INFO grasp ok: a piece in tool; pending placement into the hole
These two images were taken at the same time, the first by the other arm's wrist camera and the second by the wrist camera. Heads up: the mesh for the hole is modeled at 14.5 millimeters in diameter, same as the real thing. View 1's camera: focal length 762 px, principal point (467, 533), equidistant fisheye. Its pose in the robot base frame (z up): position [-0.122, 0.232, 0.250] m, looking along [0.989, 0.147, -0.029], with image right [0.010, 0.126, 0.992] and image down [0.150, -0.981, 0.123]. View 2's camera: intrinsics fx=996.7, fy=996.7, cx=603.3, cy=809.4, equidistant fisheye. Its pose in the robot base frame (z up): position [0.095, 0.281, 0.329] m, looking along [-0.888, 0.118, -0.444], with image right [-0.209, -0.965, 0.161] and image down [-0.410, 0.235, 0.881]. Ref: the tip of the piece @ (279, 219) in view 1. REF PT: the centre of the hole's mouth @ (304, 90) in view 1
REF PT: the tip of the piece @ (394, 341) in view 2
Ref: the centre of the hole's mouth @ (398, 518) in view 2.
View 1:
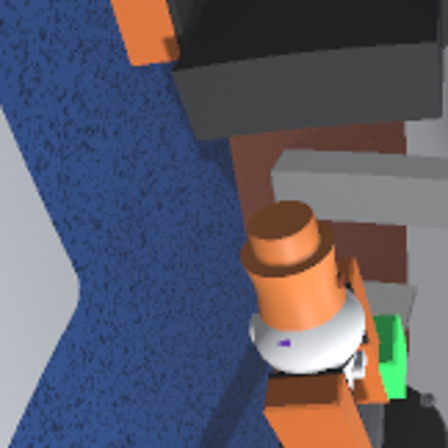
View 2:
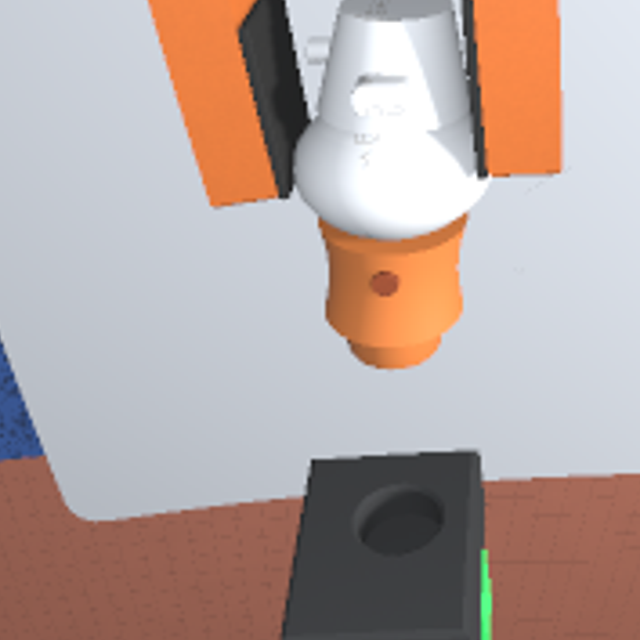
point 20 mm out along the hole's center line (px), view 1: (323, 170)
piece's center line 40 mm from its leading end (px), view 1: (315, 347)
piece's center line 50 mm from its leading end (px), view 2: (395, 43)
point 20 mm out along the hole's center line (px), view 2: (379, 434)
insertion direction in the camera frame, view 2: [-0.02, 0.41, 0.91]
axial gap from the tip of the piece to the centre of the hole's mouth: 30.0 mm
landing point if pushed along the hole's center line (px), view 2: (418, 472)
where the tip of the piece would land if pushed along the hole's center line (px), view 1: (244, 105)

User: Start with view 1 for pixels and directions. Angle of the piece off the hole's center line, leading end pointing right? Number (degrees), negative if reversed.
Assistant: +1.8

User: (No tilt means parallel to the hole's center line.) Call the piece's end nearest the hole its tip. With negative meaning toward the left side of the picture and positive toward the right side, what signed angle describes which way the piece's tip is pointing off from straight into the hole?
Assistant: +1.8°

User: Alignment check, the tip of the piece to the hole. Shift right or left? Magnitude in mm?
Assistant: right, 10.8 mm

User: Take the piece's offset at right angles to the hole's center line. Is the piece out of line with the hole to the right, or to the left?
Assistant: left

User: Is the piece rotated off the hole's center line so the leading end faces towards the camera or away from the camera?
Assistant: away
